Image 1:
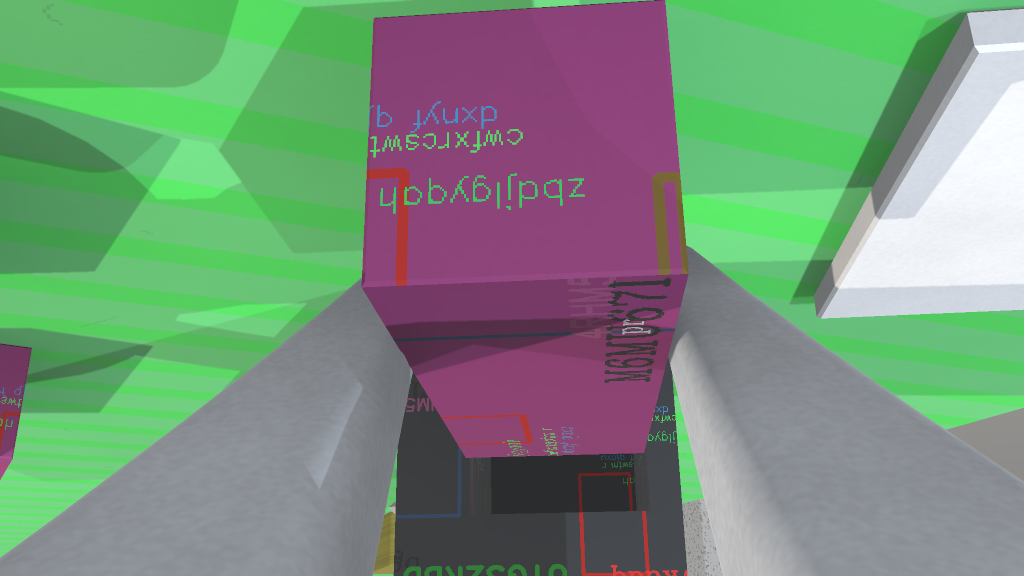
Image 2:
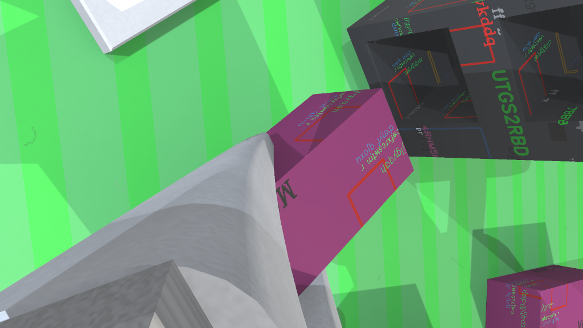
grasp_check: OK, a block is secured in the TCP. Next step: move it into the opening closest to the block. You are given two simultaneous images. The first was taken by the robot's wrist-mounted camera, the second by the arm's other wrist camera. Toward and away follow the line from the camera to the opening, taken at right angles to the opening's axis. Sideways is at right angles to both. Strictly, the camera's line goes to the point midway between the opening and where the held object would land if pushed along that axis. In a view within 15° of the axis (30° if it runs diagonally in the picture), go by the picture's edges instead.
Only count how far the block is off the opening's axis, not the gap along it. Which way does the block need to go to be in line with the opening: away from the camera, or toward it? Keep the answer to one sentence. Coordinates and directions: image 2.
It needs to go toward the camera.
